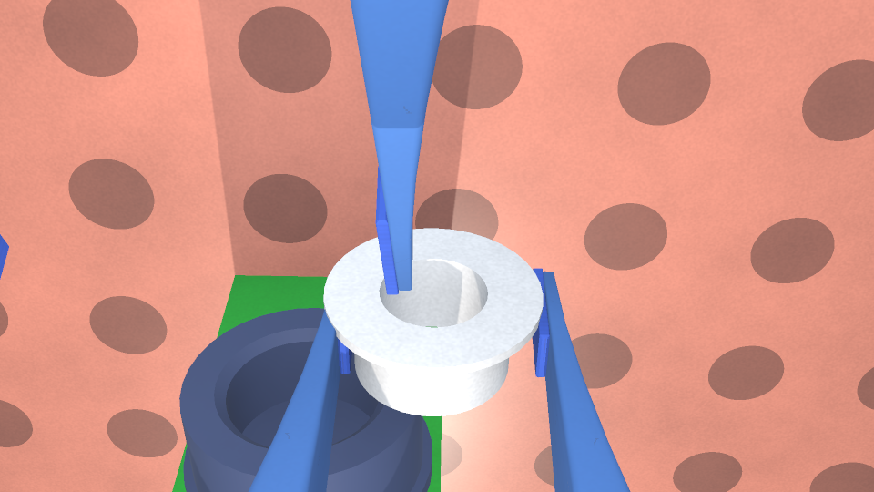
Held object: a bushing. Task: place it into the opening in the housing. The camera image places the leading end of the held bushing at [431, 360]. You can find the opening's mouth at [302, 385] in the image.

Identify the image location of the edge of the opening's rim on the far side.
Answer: [304, 334]
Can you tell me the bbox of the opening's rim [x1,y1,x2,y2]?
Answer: [224, 334, 379, 442]
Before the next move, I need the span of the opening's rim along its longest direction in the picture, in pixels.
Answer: 155 px
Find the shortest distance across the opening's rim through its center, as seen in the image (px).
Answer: 107 px
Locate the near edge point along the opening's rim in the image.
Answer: [300, 442]
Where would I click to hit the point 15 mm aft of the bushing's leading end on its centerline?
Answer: [433, 301]
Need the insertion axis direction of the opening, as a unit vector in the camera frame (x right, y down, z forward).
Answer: [-0.01, 0.80, 0.60]
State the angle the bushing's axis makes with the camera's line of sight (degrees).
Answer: 47°
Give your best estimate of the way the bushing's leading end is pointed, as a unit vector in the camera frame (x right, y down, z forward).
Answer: [-0.02, 0.80, 0.60]
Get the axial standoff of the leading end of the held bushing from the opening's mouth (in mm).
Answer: 5.2 mm
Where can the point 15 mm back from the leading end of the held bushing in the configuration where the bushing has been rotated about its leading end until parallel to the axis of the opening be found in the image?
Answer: [432, 301]
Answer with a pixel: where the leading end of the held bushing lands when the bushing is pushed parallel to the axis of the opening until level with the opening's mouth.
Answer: [431, 379]
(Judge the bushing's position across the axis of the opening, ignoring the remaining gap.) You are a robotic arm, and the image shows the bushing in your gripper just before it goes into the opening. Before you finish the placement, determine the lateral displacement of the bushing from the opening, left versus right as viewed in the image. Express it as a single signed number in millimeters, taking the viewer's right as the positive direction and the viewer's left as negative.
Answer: +25.6 mm
